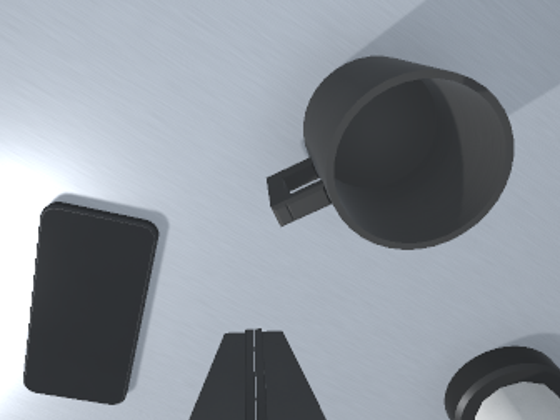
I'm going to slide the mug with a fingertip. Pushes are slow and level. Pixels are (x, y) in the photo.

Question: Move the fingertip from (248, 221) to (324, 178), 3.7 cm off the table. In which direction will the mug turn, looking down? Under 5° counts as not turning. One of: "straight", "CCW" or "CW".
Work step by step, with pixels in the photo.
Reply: In the photo, it goes mostly right.
The center of mass is at (377, 144). Projected to the push's height, it's at (380, 147).
The push's line passes through the center of mass.
Pushing right, through the center of mass, slides it with almost no turn.
Answer: straight
